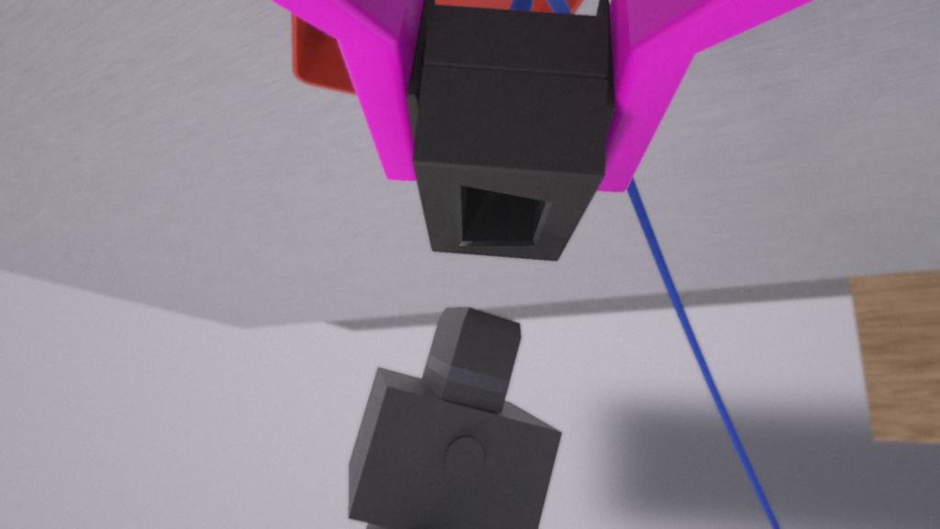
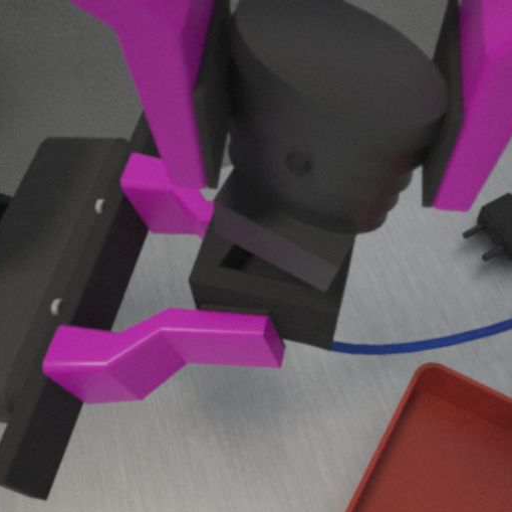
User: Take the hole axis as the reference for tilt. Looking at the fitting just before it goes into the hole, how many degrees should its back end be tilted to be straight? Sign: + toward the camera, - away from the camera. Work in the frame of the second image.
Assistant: -13°
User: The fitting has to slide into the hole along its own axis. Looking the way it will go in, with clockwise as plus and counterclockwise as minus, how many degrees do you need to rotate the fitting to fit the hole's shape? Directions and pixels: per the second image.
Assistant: -14°
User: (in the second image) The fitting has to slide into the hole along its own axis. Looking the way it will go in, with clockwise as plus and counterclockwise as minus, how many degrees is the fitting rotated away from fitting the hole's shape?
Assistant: +14°
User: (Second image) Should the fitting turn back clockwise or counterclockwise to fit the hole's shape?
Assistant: counterclockwise
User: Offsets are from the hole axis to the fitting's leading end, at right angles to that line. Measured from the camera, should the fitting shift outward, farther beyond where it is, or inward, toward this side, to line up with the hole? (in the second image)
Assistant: Outward
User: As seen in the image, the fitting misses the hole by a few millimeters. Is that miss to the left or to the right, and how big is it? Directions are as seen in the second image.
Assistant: To the right, 4 mm
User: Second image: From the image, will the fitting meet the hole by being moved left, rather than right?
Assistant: Yes
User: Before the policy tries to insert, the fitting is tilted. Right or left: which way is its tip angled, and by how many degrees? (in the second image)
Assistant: Left, 5 degrees
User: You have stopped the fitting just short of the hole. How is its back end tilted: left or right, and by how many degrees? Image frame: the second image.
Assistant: Right, 5°
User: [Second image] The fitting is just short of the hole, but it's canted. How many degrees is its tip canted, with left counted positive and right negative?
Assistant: +5°
